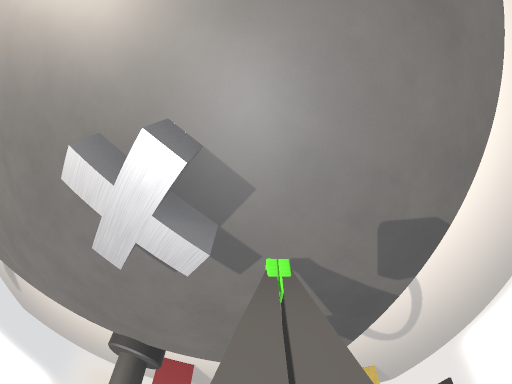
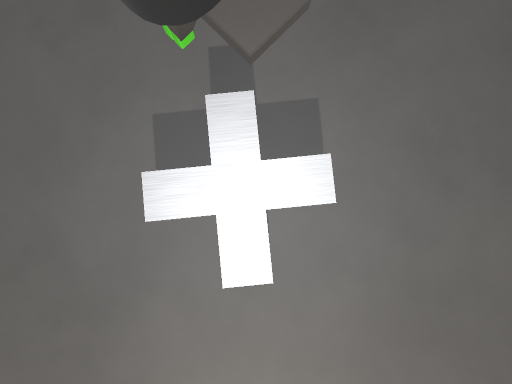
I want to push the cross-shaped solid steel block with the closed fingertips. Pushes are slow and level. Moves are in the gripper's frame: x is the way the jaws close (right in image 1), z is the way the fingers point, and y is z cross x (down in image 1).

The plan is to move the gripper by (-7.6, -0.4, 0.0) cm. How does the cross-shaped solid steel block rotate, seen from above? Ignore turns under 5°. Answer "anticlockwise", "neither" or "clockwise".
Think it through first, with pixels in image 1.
The push goes from (277, 264) to (148, 249).
In image 1, it goes mostly left.
The center of mass is at (136, 203).
The push's line passes below the center of mass.
Pushing left, below the center of mass, turns it clockwise.
Answer: clockwise

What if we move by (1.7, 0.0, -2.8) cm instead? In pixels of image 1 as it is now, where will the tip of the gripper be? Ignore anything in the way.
(316, 304)
